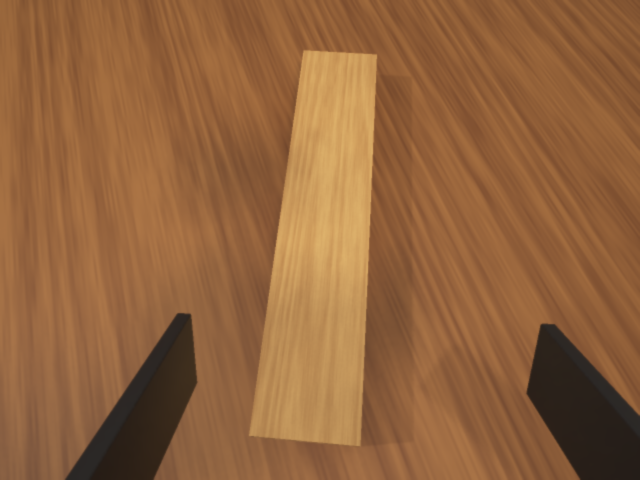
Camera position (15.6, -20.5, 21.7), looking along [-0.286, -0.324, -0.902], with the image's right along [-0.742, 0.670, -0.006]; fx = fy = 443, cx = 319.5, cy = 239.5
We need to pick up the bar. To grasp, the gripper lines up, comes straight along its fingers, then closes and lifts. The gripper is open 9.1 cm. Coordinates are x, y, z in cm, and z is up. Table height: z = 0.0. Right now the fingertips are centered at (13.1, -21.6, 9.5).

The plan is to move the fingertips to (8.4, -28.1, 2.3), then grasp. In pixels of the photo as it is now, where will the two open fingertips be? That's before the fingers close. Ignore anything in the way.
(235, 216) and (419, 221)

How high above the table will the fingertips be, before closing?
2.3 cm

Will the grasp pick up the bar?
Yes.

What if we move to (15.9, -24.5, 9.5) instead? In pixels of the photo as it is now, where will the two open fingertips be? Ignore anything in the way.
(50, 338) and (380, 347)

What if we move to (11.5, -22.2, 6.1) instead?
(246, 325) and (502, 332)
